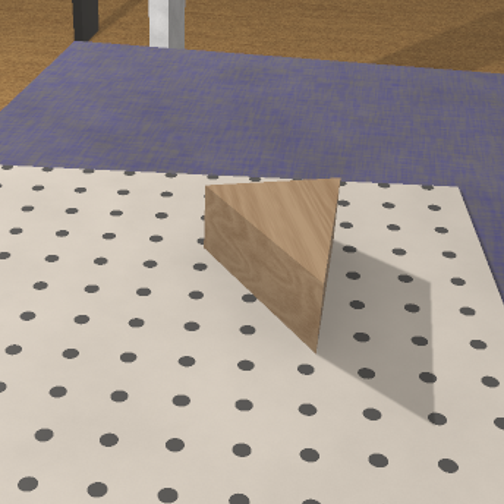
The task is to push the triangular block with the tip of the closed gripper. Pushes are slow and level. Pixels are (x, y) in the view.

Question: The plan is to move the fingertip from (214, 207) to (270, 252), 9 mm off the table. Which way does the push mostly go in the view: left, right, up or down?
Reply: right

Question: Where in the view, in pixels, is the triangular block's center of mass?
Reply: (285, 244)

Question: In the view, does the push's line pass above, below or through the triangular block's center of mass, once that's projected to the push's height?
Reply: Through it

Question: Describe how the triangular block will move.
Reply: It slides along with almost no turn.
